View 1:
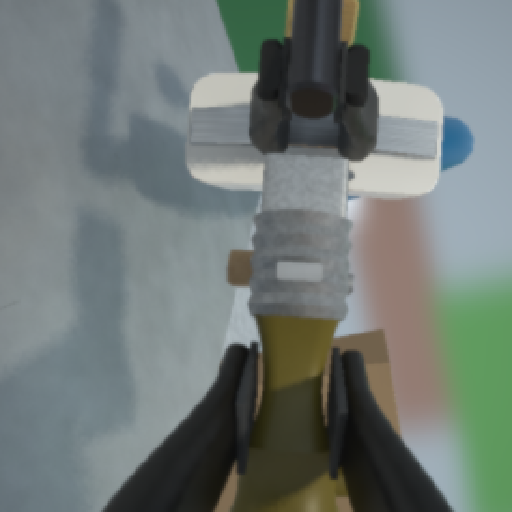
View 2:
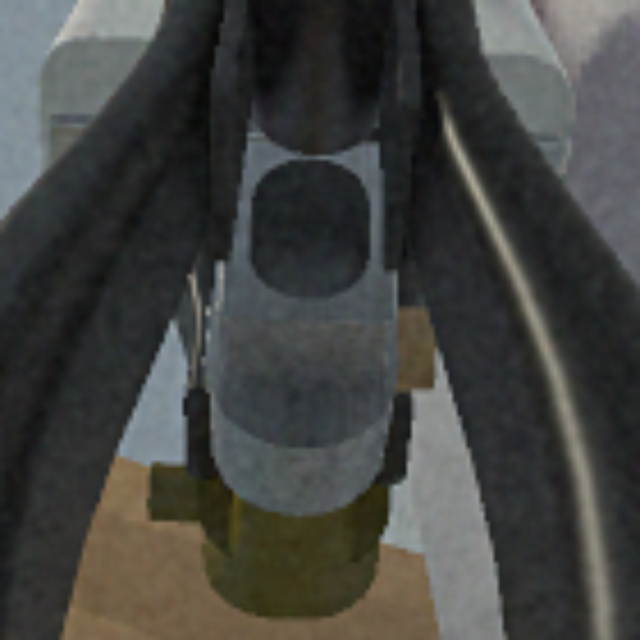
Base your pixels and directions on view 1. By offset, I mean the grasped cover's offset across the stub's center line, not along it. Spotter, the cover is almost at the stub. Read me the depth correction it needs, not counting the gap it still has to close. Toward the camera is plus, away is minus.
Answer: +4.8 mm
